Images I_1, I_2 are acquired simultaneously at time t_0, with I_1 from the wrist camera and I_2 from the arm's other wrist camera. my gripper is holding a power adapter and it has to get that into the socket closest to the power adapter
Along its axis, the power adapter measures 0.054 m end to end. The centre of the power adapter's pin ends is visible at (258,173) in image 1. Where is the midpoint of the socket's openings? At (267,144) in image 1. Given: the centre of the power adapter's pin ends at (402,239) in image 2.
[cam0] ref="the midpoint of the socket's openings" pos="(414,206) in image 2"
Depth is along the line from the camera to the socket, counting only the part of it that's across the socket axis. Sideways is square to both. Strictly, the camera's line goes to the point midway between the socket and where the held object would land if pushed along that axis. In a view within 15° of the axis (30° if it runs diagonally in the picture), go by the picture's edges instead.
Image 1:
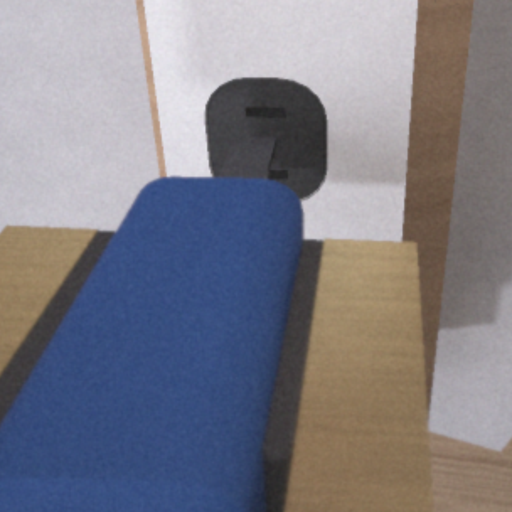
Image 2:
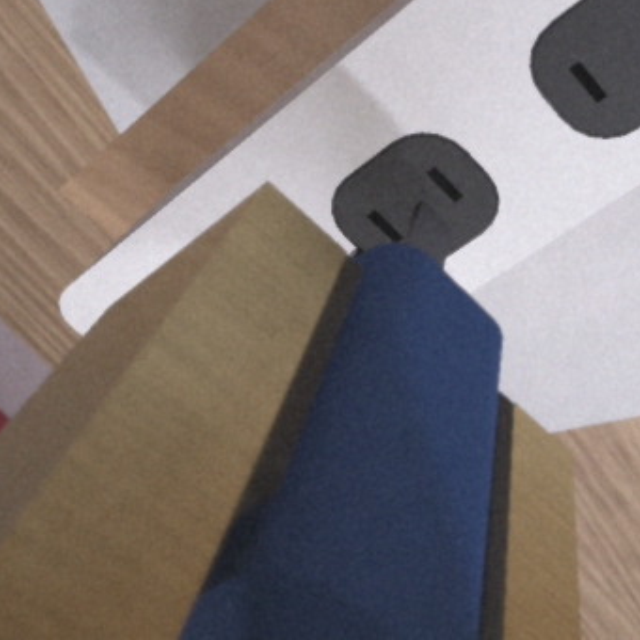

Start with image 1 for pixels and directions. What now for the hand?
It's lined up and straight, so guide it straight in.
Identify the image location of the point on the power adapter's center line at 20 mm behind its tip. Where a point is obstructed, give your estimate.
(228,270)
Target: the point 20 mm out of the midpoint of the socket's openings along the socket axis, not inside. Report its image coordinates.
(242,224)
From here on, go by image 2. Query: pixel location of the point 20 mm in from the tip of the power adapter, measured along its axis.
(364,345)
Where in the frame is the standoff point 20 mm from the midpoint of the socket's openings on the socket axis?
(382,295)
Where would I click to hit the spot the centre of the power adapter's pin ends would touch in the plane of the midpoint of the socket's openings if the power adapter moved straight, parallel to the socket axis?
(414,206)
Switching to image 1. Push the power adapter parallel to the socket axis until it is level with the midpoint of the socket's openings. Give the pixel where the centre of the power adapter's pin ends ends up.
(267,143)
